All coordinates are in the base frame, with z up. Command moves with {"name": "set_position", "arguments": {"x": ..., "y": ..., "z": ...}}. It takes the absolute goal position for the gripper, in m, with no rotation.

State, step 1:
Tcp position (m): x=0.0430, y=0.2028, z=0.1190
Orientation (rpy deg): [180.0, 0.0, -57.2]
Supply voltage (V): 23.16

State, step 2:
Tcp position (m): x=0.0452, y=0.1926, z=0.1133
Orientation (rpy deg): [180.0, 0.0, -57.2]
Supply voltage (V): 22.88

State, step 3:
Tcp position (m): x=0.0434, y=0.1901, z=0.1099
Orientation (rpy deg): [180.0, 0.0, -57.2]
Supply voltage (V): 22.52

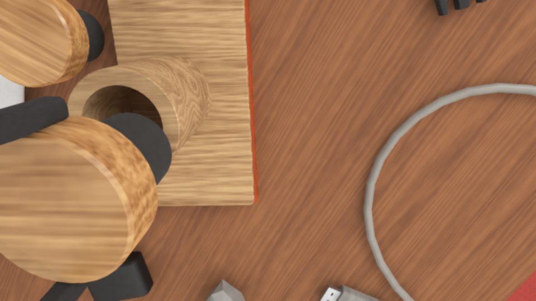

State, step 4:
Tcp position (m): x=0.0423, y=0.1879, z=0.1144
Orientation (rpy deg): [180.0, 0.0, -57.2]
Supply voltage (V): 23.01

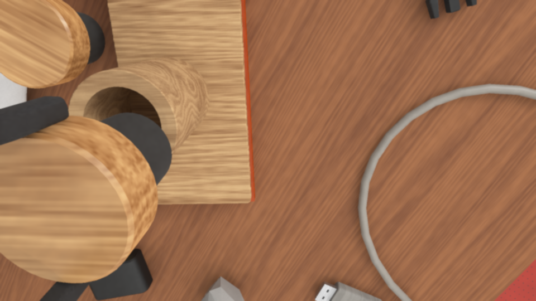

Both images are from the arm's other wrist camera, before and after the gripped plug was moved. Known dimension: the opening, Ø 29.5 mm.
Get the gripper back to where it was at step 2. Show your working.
Now at x=0.0423, y=0.1879, z=0.1144
Move by x=0.0029, y=0.0047, z=-0.0011
x: 0.0423 + 0.0029 = 0.0452
y: 0.1879 + 0.0047 = 0.1926
z: 0.1144 - 0.0011 = 0.1133
Answer: {"name": "set_position", "arguments": {"x": 0.0452, "y": 0.1926, "z": 0.1133}}

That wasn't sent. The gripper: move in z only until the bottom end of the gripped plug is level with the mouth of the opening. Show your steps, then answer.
Now at x=0.0423, y=0.1879, z=0.1144
Move by x=0.0000, y=0.0000, z=-0.0119
x: 0.0423 + 0.0000 = 0.0423
y: 0.1879 + 0.0000 = 0.1879
z: 0.1144 - 0.0119 = 0.1025
Answer: {"name": "set_position", "arguments": {"x": 0.0423, "y": 0.1879, "z": 0.1025}}
